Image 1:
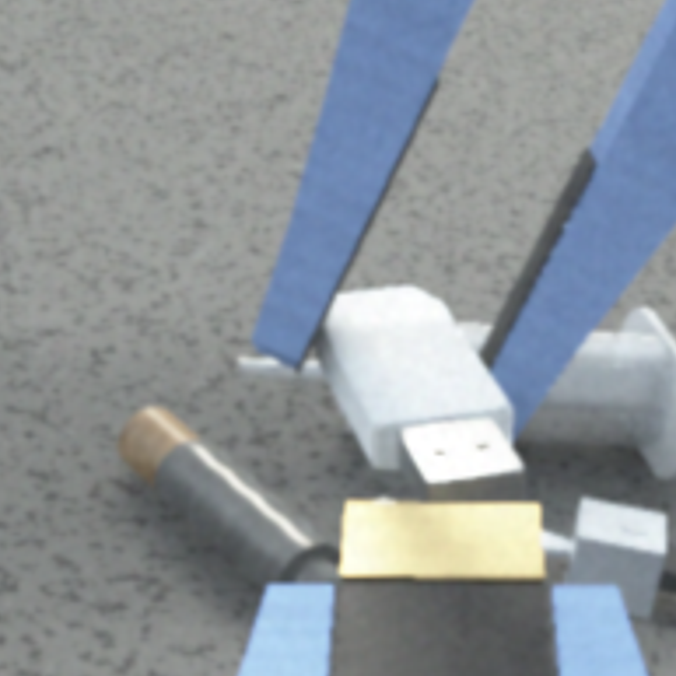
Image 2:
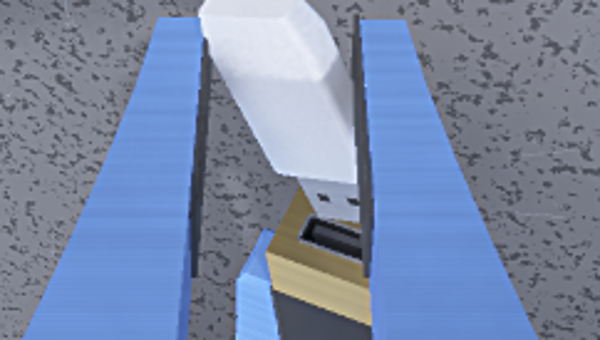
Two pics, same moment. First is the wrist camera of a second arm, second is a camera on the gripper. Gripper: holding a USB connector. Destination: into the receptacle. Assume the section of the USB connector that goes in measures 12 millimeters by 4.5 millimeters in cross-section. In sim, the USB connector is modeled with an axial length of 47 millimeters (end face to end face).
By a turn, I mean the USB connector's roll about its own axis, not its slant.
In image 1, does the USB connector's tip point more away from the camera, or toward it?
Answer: Toward
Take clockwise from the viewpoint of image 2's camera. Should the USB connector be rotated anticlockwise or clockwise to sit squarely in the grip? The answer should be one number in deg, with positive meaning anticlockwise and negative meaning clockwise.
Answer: 26
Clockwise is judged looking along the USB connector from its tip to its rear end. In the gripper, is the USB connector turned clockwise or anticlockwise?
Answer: Anticlockwise
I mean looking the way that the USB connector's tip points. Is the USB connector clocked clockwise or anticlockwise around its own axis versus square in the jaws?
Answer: Clockwise
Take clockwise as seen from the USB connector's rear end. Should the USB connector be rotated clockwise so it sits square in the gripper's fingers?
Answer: No
